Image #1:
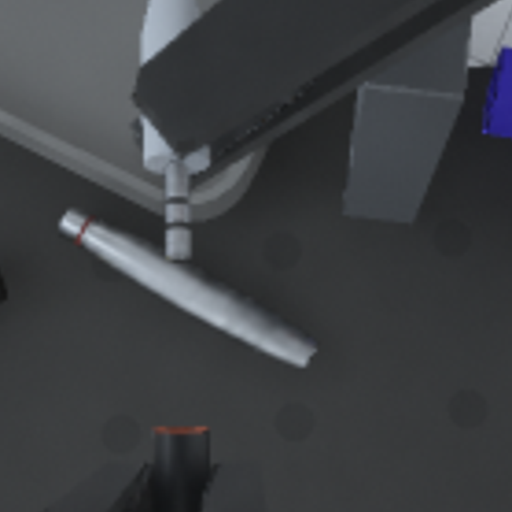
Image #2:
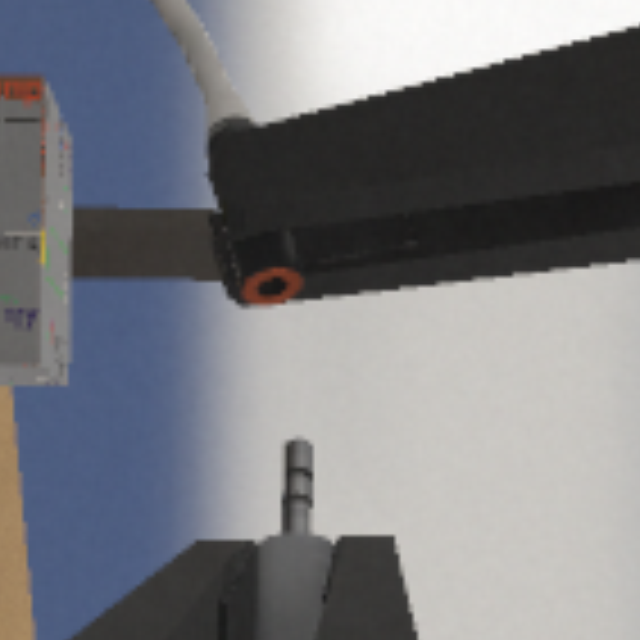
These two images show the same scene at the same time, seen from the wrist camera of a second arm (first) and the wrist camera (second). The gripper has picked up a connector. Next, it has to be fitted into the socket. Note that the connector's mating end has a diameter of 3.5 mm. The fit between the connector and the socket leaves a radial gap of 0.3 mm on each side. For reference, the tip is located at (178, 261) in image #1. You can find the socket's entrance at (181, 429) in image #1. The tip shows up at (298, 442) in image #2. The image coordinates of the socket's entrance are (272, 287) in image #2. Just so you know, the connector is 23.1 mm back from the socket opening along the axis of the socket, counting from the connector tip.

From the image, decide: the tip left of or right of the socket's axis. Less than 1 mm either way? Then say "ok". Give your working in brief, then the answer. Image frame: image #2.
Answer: Tip at (298, 442), socket at (272, 287)
Gap along the axis ≈ 23.1 mm
Pushed straight in, it lands at (259, 291)
Its miss has a component of 13.8 px left
Scale that way ≈ 7.79 px/mm
Offset = 13.8 / 7.79 = 1.8 mm
Final answer: left
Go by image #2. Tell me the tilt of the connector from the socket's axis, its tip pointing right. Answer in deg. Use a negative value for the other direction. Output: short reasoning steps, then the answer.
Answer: Tip at (298, 442)
20 mm back along its center line: (295, 597)
If it were straight, that would be at (336, 591)
The difference has a component of 41.1 px left
At about 8.83 px/mm, that's 41.1 / 8.83 = 4.7 mm
Its back end leans asin(4.7 / 20) = 14° that way, so its tip points right
Final answer: 14
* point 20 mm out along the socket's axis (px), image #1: (180, 283)
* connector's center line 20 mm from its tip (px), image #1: (175, 123)
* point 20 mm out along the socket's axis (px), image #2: (306, 417)
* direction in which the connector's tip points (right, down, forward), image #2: [-0.02, -0.86, 0.51]
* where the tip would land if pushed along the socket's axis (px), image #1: (179, 428)
